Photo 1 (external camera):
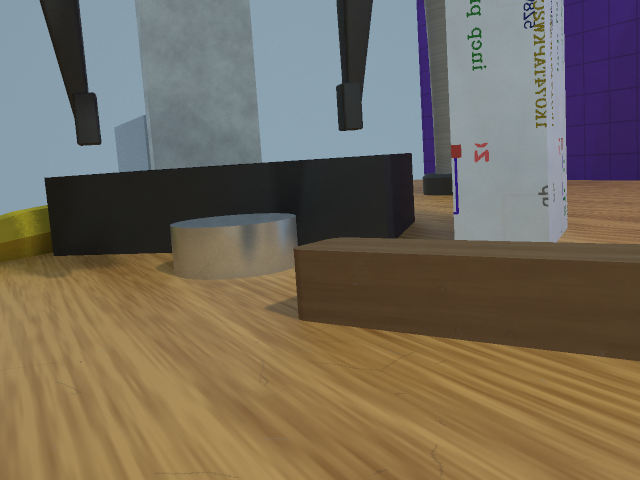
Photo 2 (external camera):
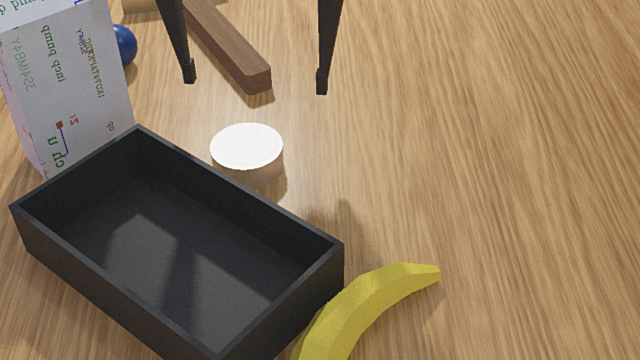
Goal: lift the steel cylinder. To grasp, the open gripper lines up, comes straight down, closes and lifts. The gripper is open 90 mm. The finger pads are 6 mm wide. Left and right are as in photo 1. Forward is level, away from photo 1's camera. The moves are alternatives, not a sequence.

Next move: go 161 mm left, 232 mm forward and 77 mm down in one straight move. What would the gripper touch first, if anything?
The tray

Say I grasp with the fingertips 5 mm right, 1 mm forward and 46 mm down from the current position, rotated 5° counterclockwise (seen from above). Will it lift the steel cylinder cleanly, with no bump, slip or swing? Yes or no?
No

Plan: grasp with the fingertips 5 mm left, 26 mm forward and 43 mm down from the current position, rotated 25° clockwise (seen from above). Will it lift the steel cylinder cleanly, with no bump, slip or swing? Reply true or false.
true

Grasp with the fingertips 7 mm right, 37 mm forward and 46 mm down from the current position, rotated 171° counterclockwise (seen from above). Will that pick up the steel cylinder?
Yes
